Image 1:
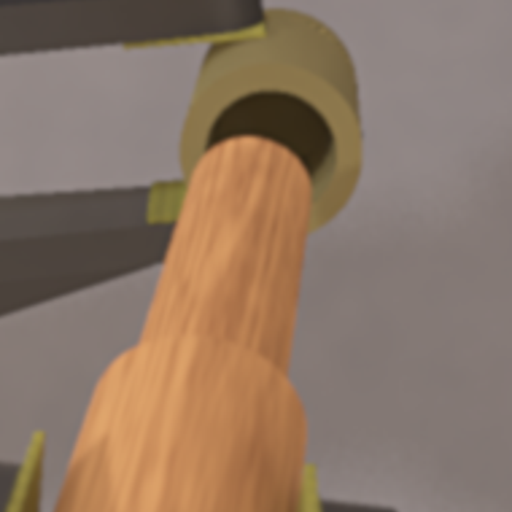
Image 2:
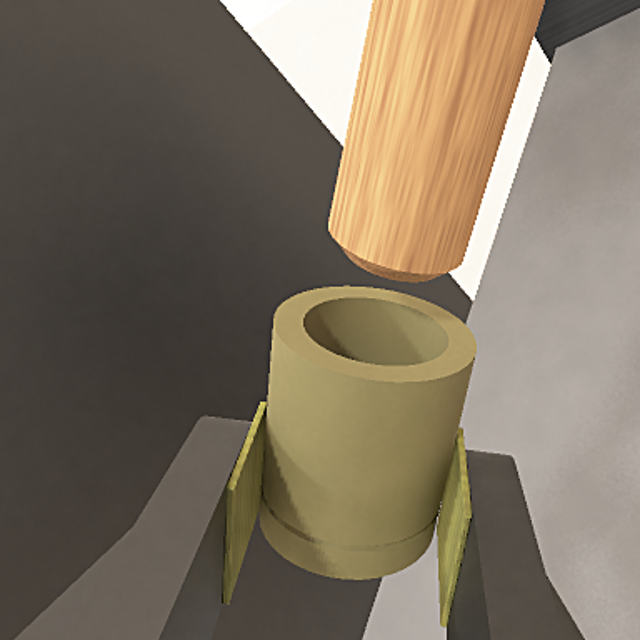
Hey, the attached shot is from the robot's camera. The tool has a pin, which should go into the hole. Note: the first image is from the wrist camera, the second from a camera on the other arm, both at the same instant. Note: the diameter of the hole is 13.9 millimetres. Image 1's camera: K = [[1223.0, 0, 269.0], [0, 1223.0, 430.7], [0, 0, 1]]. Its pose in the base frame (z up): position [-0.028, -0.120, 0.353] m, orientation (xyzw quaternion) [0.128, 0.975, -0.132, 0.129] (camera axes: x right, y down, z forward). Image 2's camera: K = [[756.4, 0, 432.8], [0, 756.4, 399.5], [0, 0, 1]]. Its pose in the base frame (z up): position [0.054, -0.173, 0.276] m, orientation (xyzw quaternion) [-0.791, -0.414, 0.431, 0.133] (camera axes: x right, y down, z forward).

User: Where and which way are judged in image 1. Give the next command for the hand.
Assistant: Tilt the pin's rear end 2 degrees right and 6 degrees closer to the camera, pivoting on its leading end. Move the pin 1.5 mm right and 0.7 mm closer to the camera. Then slide it straight in.
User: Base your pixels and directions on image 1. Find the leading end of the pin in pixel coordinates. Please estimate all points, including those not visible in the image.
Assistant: [252, 187]
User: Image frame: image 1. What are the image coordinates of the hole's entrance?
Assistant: [270, 155]
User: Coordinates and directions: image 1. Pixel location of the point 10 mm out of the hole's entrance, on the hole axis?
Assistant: [267, 190]
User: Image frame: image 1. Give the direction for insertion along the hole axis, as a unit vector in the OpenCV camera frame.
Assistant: [0.04, -0.53, 0.85]
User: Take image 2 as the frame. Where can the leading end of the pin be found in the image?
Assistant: [392, 257]
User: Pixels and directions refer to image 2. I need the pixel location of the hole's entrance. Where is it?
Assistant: [377, 329]
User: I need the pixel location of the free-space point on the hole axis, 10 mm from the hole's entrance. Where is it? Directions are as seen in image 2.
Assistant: [392, 228]
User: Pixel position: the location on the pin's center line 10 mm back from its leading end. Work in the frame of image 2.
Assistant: [420, 146]
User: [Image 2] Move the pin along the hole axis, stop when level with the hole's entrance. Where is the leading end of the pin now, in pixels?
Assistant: [380, 337]
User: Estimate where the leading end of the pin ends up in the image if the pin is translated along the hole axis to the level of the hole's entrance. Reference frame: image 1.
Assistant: [256, 160]
